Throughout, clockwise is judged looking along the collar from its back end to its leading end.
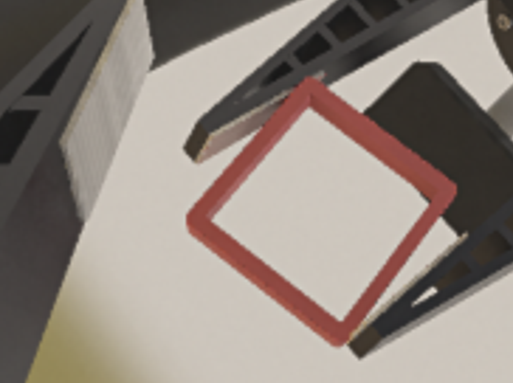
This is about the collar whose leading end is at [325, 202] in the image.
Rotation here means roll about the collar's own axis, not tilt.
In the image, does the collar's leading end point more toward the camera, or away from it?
toward
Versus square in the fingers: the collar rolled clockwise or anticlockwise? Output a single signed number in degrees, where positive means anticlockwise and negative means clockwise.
-12
